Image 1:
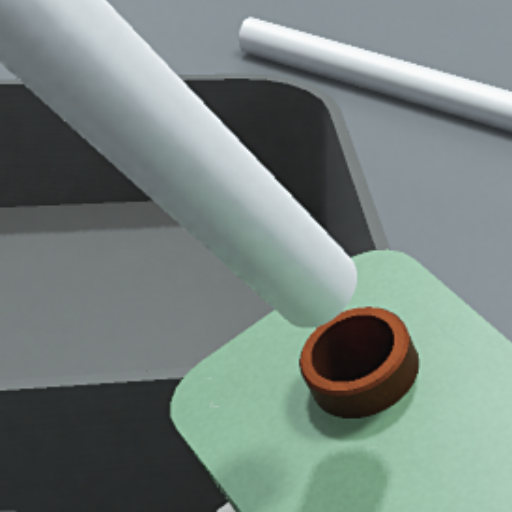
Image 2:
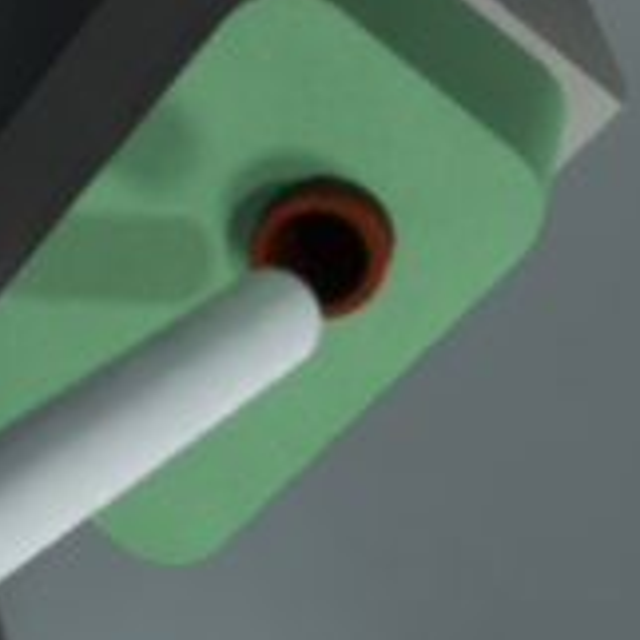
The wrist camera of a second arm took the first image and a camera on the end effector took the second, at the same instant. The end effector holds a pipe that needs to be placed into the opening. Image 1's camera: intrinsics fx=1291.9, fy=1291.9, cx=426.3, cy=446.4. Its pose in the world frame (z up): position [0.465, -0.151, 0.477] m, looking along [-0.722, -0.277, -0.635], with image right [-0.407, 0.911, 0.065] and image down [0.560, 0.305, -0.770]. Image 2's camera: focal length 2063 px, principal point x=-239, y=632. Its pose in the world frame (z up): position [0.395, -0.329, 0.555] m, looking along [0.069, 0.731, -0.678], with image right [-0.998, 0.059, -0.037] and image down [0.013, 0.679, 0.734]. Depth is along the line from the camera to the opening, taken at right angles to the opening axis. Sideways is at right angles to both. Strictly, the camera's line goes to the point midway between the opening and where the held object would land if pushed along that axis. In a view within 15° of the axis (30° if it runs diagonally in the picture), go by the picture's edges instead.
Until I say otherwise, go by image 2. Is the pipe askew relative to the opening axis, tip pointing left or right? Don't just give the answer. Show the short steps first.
Tip at x=270, y=318
30 mm back along its center line: x=121, y=419
If it were straight, that would be at x=200, y=471
The difference has a component of 93.3 px left
At about 12.22 px/mm, that's 93.3 / 12.22 = 7.6 mm
Its rear end leans asin(7.6 / 30) = 15° that way, so its tip points right
Final answer: right

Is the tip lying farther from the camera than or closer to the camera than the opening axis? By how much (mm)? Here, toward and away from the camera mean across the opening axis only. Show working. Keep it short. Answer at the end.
Image 2: tip at x=270, y=318, opening at x=316, y=259
Image 1: tip at x=318, y=288, opening at x=352, y=347
Let g be the gap along the axis, d the offset away from image 2's camera, and s the offset to the right in image 2
s ≈ -1.6 mm
In image 2 it looks 6.5 mm out along the axis: 0.42 g + 0.91 d + 0.01 s = 6.5
In image 1 it looks 7.3 mm out along the axis: 0.71 g - 0.6 d + 0.37 s = 7.3
Solving: g = 12.3 mm, d = 1.5 mm
Final answer: 1.5 mm farther

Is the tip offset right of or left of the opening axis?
left

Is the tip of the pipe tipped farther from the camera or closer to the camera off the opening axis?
farther
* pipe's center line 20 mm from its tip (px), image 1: x=211, y=185
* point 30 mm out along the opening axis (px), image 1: x=256, y=150
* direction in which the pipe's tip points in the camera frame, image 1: [0.44, 0.39, 0.81]
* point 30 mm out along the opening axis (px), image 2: x=254, y=396
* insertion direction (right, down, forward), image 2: [0.38, -0.53, 0.76]
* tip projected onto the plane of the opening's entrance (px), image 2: x=295, y=266
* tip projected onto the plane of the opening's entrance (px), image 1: x=353, y=361
